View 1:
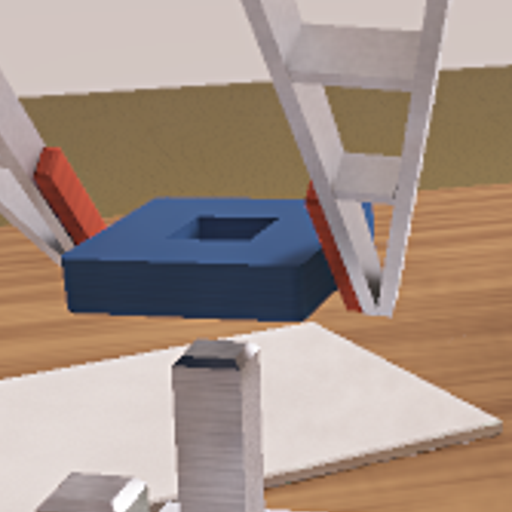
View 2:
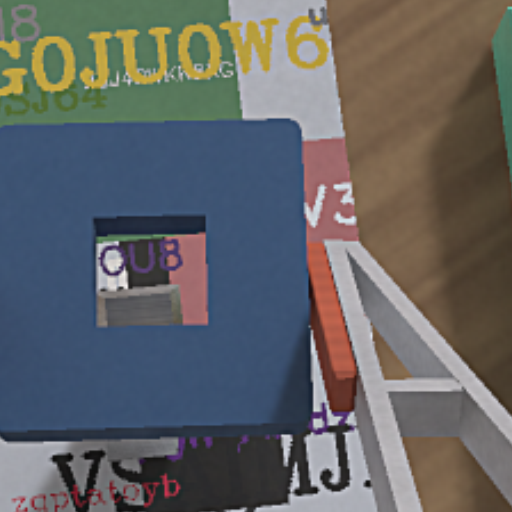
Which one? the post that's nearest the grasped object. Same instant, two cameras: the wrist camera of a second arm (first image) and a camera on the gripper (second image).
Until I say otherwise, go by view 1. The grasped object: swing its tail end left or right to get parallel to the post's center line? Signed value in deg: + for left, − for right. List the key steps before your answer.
Lower end at (227, 282)
10 mm back along its center line: (220, 204)
If it were straight, that would be at (223, 204)
The difference has a component of 3.3 px left
At about 8.0 px/mm, that's 3.3 / 8.0 = 0.4 mm
Its tail end leans asin(0.4 / 10) = 2° that way, so its lower end points right
Answer: -2
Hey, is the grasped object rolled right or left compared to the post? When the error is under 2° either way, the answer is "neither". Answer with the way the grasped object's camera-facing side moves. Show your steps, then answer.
Across its lower end, its midline runs from (115, 278) to (343, 286)
Matched to the post, that would run from (111, 281) to (346, 283)
So it's rolled about 5° left
Answer: left
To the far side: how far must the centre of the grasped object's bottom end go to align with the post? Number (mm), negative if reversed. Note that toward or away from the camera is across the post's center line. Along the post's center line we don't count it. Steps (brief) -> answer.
View 1: lower end at (227, 282), post at (215, 348)
View 2: lower end at (152, 287), post at (140, 327)
Let g be the gap along the axis, d the offset away from view 1's camera, and s the offset to the right in view 1
s ≈ 1.9 mm
In view 1 it looks 8.4 mm out along the axis: 0.95 g + 0.31 d = 8.4
In view 2 it looks 4.0 mm out along the axis: 0.24 g + 0.89 d + 0.38 s = 4.0
Solving: g = 8.4 mm, d = 1.4 mm
Answer: -1.4
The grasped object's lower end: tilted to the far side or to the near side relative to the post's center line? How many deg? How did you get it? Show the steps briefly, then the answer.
If it were straight, the grasped object would be seen about 74° from end-on
It's seen about 74° from end-on
Its tail end leans 74 - 74 = 0°
Answer: 0°
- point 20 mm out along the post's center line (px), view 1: (208, 194)
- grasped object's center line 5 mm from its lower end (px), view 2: (150, 275)
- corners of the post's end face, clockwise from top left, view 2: (104, 298), (169, 292), (176, 355), (110, 362)
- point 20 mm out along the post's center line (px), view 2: (141, 277)
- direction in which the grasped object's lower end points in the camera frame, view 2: [-0.03, 0.33, 0.95]
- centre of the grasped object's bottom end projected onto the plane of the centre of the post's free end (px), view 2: (151, 307)
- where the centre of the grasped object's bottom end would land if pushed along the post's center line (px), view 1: (229, 344)
